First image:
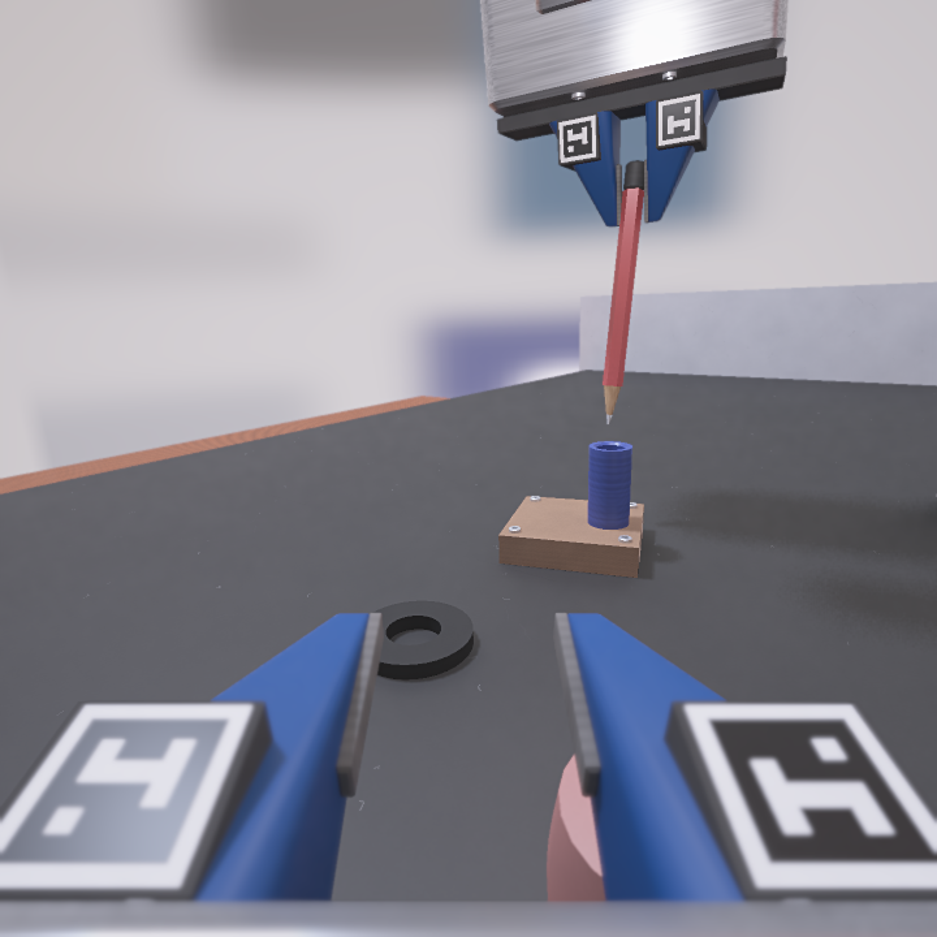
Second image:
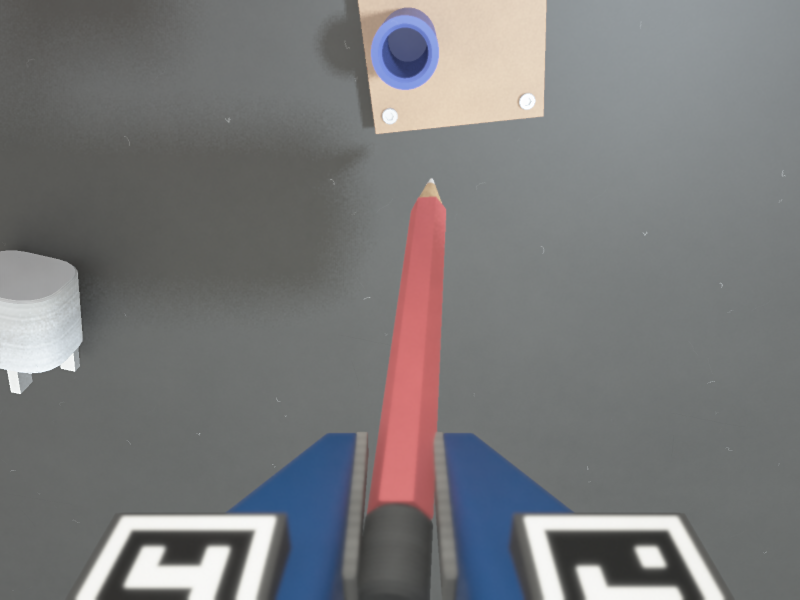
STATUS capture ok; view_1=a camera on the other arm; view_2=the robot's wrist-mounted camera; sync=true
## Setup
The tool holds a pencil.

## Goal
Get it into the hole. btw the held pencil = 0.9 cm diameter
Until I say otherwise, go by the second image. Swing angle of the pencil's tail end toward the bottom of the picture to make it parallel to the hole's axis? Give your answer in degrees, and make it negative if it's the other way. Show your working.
Leading end at (431,179)
50 mm back along its center line: (421,287)
If it were straight, that would be at (435,262)
The difference has a component of 26.1 px toward the bottom of the picture
At about 4.28 px/mm, that's 26.1 / 4.28 = 6.1 mm
Its tail end leans asin(6.1 / 50) = 7° that way, so its leading end points toward the top of the picture
Final answer: -7
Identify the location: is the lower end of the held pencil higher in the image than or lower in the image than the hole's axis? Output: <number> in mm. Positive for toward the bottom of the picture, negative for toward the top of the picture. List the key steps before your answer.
Leading end at (431,179), hole at (405,53)
Gap along the axis ≈ 2.6 mm
Pushed straight in, it lands at (431,176)
Its miss has a component of 122.3 px toward the bottom of the picture
Scale that way ≈ 3.82 px/mm
Offset = 122.3 / 3.82 = 32.0 mm
Final answer: 32.0
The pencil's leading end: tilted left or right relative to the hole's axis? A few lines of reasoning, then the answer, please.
Leading end at (431,179)
50 mm back along its center line: (421,287)
If it were straight, that would be at (435,262)
The difference has a component of 13.0 px left
At about 4.88 px/mm, that's 13.0 / 4.88 = 2.7 mm
Its tail end leans asin(2.7 / 50) = 3° that way, so its leading end points right
Final answer: Right
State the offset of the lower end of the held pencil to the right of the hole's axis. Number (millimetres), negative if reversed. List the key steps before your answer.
Leading end at (431,179), hole at (405,53)
Gap along the axis ≈ 2.6 mm
Pushed straight in, it lands at (431,176)
Its miss has a component of 28.3 px right
Scale that way ≈ 3.71 px/mm
Offset = 28.3 / 3.71 = 7.6 mm
Final answer: 7.6
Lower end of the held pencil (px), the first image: (608,424)
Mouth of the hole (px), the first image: (610,446)
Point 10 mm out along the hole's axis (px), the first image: (611,422)
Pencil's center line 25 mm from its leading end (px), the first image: (614,369)
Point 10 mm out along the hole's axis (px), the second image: (403,59)
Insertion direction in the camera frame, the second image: [0.03, -0.52, 0.85]
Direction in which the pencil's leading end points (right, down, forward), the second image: [0.09, -0.62, 0.78]
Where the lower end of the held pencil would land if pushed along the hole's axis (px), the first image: (608,429)
